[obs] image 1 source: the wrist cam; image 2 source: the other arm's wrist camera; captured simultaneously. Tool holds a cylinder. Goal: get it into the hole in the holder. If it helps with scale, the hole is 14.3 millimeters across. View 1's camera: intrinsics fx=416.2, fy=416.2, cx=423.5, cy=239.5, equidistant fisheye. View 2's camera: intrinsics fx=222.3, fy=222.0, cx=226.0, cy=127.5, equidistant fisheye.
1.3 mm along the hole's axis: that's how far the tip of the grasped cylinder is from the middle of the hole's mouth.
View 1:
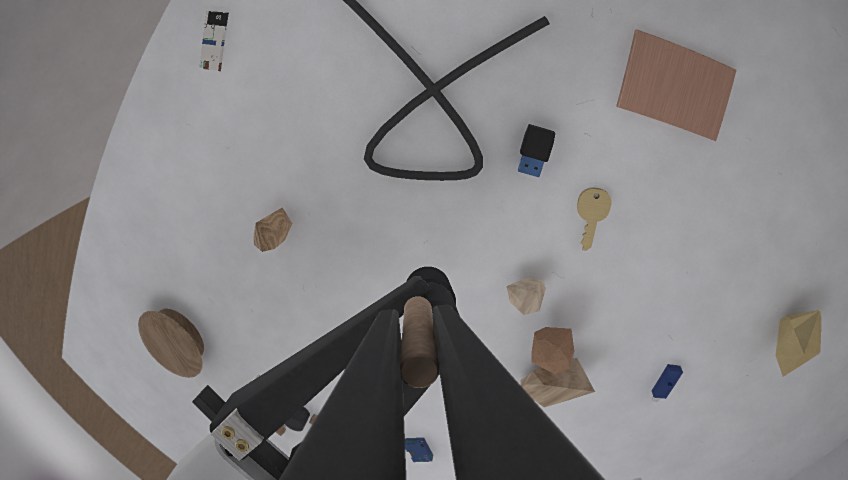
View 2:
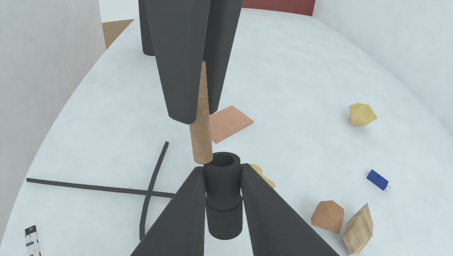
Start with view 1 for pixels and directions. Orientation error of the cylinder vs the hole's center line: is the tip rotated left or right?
Right
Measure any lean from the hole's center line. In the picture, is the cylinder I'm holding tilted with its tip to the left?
No
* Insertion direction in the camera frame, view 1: [-0.05, -0.16, 0.99]
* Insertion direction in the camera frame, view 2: [0.03, 0.93, 0.37]
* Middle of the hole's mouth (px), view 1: (435, 325)
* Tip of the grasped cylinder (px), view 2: (203, 159)
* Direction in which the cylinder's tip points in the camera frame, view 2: [0.05, 0.92, 0.39]
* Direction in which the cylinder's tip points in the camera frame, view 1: [-0.02, -0.16, 0.99]
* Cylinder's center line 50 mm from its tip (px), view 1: (419, 364)
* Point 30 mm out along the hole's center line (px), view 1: (442, 355)
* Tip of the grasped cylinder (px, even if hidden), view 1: (417, 309)
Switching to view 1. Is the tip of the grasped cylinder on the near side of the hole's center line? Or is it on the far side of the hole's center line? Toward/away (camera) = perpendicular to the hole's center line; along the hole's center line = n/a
Near side
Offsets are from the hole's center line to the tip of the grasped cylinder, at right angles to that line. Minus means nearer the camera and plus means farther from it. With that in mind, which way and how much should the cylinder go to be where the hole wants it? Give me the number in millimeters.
+8 mm
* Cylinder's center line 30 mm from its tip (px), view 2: (198, 109)
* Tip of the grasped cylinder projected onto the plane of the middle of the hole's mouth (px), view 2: (203, 161)
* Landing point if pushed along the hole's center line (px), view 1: (417, 308)
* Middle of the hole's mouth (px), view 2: (221, 160)
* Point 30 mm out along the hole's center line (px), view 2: (219, 110)
